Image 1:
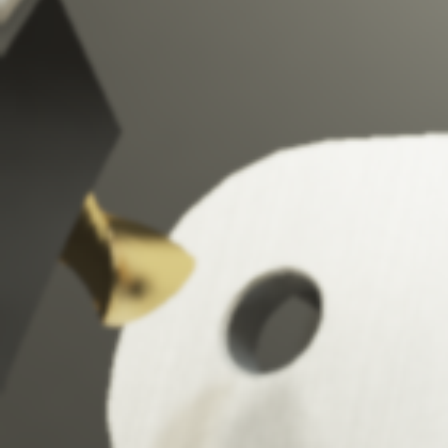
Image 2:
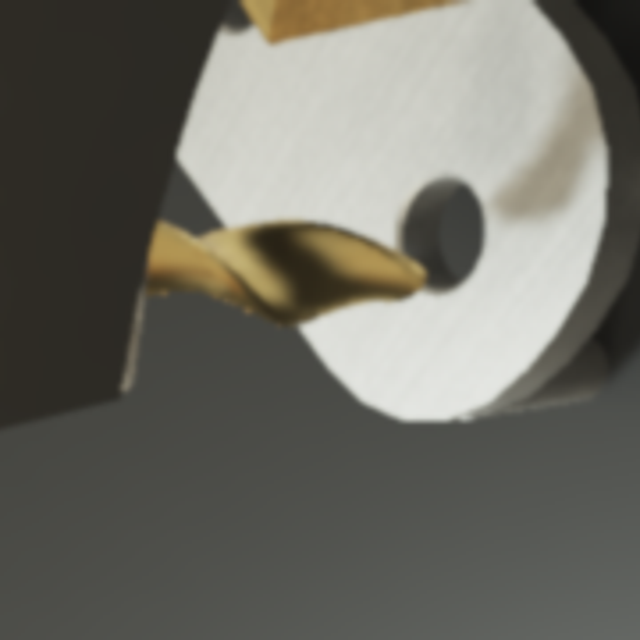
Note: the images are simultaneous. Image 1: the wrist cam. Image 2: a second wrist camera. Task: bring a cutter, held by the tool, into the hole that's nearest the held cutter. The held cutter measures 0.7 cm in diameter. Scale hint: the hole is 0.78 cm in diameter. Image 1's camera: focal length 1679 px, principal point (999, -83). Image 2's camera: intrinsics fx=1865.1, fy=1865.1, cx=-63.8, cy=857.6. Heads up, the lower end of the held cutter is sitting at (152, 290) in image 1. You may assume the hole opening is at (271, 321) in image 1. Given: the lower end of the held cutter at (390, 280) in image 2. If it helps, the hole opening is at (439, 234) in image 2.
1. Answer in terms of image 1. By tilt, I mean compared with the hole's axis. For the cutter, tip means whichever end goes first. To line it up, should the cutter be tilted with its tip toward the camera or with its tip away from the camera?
Tilt it 8° with its tip toward the camera.
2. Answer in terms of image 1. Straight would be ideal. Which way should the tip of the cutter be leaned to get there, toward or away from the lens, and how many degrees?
Toward the lens, 8°
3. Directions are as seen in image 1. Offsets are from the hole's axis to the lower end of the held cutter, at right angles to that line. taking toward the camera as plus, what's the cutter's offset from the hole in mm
-3.6 mm
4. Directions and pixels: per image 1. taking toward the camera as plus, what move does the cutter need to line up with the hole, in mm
+3.6 mm
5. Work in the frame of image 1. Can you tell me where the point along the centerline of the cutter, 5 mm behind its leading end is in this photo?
(117, 267)
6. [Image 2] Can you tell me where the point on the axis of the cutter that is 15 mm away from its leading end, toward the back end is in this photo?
(217, 268)
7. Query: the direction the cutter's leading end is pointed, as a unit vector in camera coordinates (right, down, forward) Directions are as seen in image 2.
[0.87, -0.10, 0.48]
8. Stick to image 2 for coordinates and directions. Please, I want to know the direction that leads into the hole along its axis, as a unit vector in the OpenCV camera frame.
[0.82, -0.23, 0.53]
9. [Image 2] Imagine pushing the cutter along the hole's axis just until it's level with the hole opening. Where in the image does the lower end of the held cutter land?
(472, 272)
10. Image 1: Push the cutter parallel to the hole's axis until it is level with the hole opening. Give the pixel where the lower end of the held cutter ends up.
(221, 326)
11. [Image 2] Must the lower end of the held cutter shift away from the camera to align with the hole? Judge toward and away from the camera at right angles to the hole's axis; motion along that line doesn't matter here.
yes
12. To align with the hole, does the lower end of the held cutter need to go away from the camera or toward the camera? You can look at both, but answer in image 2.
away
